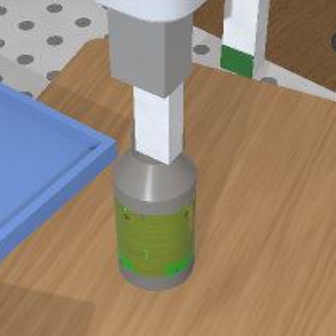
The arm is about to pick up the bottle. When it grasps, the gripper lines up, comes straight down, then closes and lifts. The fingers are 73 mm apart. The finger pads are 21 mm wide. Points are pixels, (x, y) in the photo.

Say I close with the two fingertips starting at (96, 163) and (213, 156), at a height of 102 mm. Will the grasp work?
Yes
